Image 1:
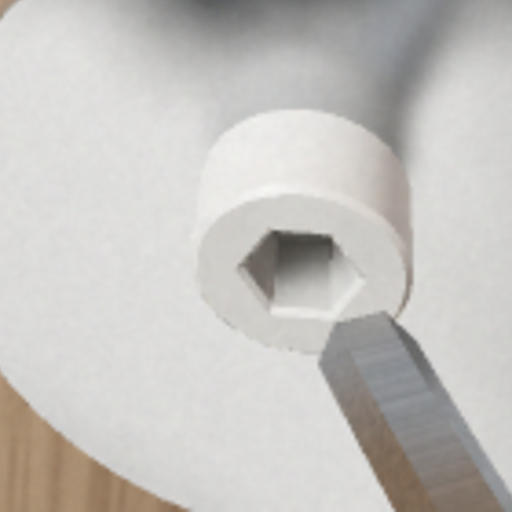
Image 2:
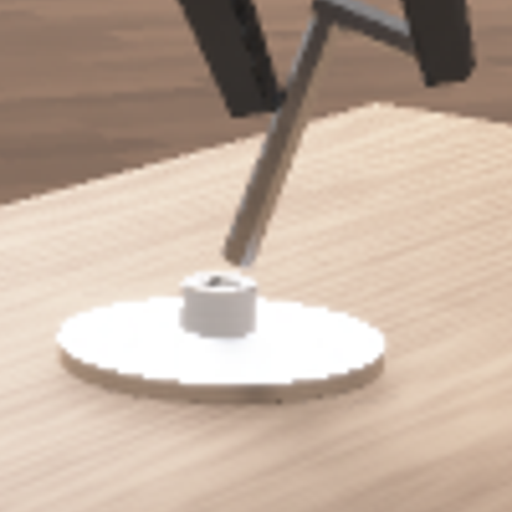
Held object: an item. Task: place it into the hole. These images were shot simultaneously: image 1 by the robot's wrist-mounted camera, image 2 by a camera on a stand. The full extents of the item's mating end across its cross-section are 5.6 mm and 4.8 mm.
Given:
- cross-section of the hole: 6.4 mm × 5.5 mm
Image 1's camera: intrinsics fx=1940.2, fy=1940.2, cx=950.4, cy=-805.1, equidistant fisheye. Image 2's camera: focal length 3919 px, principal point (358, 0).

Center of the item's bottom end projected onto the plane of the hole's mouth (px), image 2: (235, 287)
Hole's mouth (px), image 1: (301, 275)
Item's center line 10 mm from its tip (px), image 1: (425, 455)
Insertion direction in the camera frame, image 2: [-0.04, 0.98, 0.17]
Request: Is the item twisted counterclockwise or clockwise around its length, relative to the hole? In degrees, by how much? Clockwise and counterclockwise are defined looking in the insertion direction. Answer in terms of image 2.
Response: Counterclockwise, 10 degrees
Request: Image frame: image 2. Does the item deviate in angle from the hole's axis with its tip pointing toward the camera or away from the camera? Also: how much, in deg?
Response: Away, 2 degrees
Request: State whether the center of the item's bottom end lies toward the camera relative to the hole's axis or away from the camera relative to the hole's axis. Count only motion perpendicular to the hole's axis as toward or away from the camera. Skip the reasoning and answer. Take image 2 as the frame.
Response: Toward
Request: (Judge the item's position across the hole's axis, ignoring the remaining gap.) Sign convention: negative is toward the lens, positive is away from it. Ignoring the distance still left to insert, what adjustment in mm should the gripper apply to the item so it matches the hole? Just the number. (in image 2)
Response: 3.0
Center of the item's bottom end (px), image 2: (235, 262)
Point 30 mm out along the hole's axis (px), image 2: (225, 97)
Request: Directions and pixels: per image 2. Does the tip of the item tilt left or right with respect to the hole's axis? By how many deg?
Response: Left, 18 degrees
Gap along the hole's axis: 4.0 mm
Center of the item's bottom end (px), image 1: (364, 348)
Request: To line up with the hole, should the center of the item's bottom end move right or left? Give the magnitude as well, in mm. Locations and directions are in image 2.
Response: Left, 2.4 mm
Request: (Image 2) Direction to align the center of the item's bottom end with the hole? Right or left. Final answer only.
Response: Left
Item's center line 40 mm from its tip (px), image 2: (324, 30)
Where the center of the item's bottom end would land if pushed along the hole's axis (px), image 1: (365, 302)
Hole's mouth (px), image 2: (219, 281)
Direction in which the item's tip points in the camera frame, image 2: [-0.35, 0.92, 0.19]
